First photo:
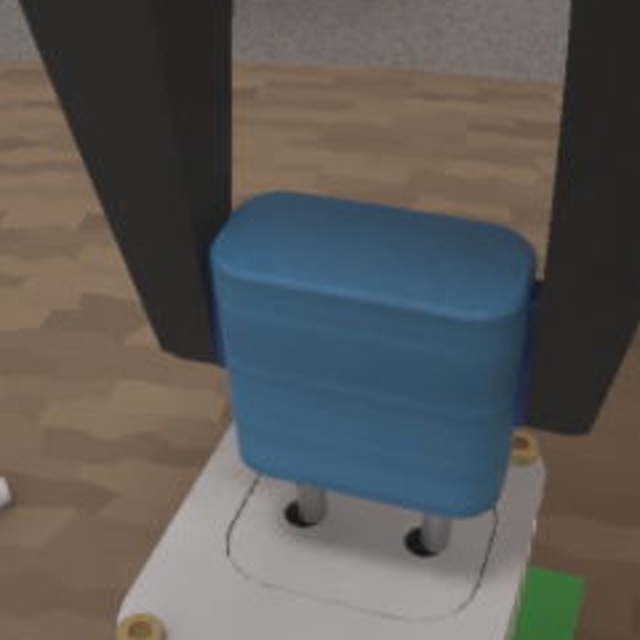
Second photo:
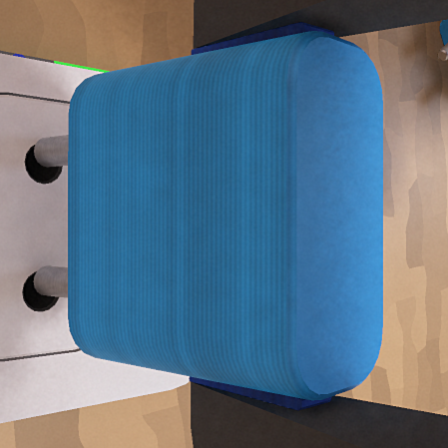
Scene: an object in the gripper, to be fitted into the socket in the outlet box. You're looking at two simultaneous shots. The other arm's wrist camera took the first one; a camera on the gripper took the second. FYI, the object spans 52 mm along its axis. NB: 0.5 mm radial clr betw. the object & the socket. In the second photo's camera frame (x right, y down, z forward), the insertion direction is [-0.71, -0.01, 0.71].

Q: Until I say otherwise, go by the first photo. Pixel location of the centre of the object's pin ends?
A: [373, 528]
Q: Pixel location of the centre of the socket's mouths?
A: [363, 527]
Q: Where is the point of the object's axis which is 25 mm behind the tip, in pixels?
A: [374, 412]
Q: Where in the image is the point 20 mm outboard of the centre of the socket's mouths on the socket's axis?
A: [365, 427]
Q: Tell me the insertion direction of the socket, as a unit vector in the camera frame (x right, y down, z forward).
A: [0.03, 0.74, 0.67]
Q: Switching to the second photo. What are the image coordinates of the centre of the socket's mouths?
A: [43, 227]
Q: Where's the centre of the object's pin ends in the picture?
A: [44, 216]
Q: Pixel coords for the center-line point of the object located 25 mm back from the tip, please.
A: [160, 216]
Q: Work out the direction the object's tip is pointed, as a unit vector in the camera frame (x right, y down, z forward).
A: [-0.78, 0.00, 0.63]
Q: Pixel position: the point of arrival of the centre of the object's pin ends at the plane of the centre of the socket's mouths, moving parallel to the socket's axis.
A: [43, 216]
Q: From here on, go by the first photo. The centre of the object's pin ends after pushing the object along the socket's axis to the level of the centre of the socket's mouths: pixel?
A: [373, 529]
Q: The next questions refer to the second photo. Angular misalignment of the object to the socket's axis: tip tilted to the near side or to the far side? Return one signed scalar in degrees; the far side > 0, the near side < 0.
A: -5.8
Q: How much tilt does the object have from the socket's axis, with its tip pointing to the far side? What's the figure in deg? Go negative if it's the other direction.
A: -5.8
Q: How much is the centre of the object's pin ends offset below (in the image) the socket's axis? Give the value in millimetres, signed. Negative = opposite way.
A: -1.6
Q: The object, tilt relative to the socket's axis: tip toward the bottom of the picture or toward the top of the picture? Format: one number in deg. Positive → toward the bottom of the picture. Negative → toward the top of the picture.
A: 0.6
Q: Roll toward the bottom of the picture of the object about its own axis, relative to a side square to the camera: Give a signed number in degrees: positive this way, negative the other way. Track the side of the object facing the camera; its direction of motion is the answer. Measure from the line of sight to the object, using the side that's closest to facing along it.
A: -0.4
